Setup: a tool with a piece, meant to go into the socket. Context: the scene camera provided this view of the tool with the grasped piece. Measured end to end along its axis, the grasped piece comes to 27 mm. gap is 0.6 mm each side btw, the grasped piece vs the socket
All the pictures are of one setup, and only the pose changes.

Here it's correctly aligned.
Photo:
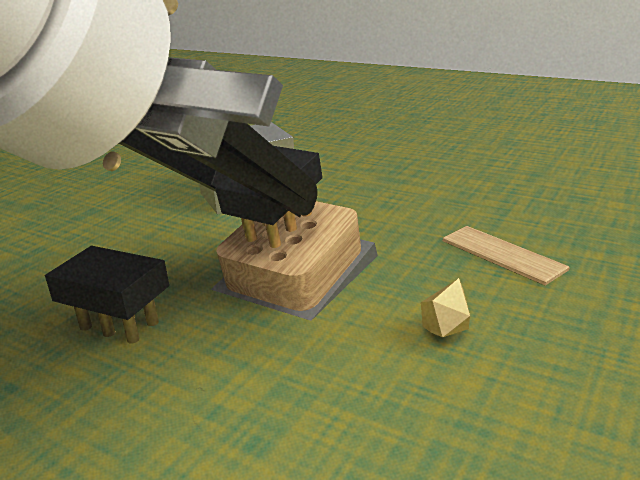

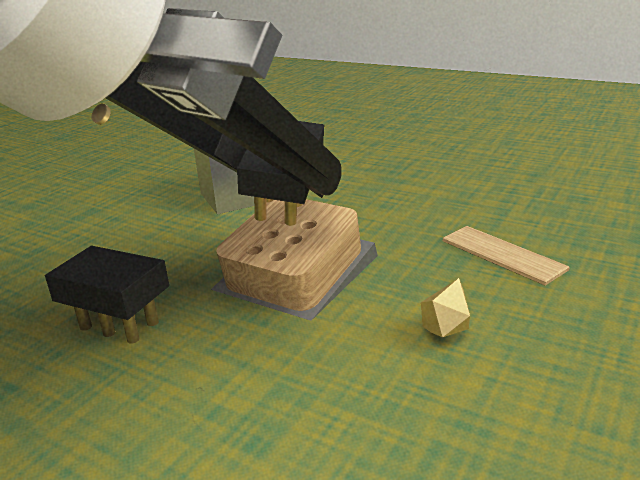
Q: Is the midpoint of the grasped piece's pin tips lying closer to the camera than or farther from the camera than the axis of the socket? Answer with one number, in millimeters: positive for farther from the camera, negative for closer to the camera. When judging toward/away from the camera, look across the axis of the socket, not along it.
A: -2.5
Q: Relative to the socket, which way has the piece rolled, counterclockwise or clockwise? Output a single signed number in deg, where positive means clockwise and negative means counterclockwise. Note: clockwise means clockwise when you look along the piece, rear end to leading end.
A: -19.7
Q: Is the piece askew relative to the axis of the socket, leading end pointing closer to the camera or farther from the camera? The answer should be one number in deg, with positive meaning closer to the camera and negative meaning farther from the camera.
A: -8.4

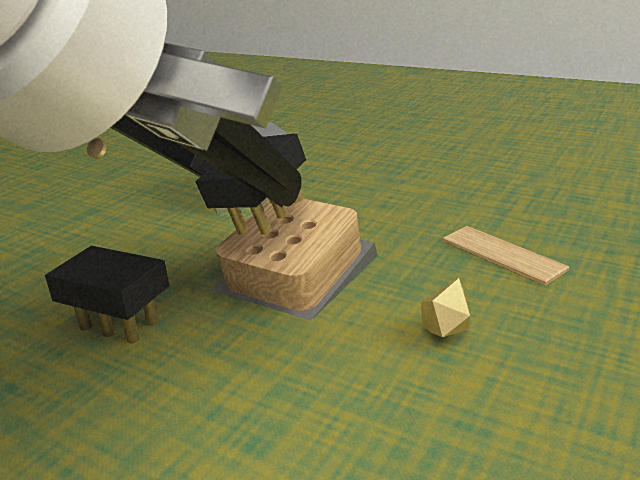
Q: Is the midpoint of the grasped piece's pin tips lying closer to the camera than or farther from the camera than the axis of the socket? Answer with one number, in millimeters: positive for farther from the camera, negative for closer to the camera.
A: -3.0
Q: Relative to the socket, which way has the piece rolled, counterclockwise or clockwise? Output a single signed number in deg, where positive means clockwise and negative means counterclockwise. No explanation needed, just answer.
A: -1.7
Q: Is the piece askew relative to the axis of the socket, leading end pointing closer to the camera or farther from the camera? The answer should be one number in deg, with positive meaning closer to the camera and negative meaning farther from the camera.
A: +7.6

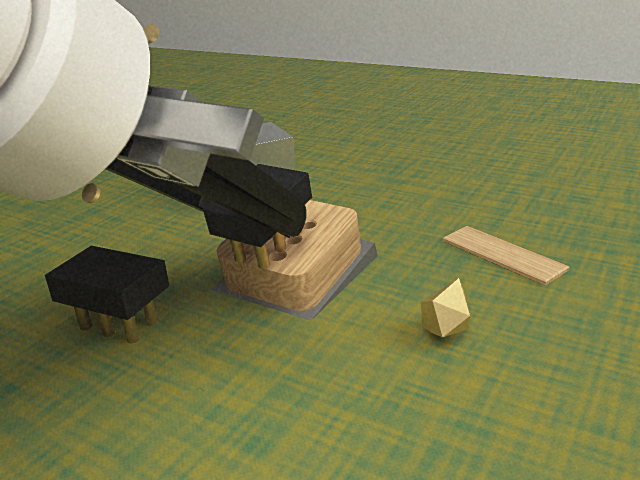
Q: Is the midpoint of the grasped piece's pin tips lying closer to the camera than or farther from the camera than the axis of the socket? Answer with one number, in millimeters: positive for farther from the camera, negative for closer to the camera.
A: -6.2
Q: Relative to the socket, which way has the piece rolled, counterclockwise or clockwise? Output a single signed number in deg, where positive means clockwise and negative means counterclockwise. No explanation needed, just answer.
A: 0.0
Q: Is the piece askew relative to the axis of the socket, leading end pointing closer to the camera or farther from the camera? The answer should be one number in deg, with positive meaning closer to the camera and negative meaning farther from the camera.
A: 0.0

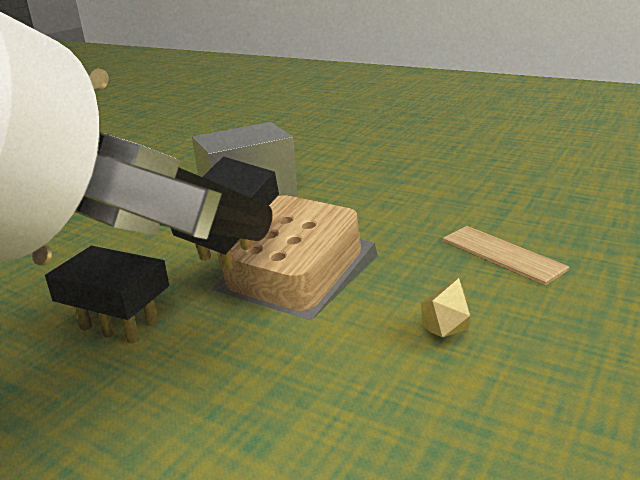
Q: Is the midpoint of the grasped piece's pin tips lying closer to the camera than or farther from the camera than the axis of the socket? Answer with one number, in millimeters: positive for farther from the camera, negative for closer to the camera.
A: -5.4
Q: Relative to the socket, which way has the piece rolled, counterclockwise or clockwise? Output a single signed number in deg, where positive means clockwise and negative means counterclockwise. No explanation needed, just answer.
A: 0.0
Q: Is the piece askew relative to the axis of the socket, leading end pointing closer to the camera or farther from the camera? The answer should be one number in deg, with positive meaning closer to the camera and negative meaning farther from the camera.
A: -9.9

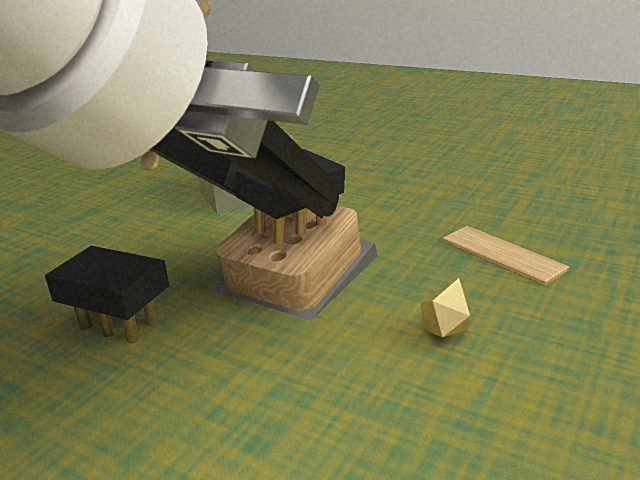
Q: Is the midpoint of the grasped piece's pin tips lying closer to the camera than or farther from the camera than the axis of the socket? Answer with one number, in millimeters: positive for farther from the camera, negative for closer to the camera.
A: +1.4
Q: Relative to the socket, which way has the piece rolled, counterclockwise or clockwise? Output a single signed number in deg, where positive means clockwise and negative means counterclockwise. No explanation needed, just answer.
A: +15.3
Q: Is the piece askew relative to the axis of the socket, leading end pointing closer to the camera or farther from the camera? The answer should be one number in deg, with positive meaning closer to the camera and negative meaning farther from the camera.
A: +3.8

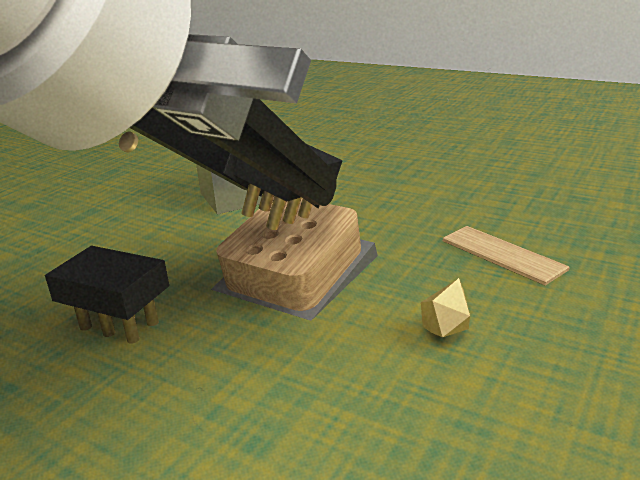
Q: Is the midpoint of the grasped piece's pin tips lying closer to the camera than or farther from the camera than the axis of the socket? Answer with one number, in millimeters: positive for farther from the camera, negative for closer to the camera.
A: -6.0
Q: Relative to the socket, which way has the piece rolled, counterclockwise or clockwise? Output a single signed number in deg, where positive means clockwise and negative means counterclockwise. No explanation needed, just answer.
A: 0.0
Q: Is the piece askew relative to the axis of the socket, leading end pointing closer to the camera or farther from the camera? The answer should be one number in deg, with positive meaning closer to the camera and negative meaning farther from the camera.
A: +7.8

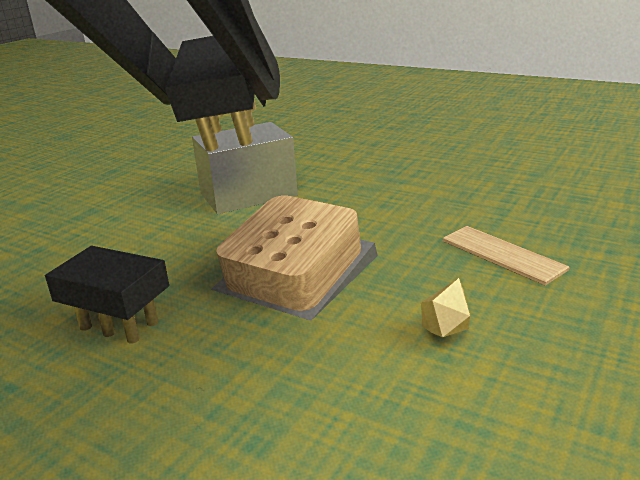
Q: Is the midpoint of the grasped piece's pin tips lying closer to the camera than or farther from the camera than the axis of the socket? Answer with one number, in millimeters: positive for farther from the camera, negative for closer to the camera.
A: -10.9
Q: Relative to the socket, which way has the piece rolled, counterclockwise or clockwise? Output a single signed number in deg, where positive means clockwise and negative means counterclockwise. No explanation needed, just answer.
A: -31.7
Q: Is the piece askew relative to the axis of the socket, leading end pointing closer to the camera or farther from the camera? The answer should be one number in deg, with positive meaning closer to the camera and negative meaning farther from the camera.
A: -4.1
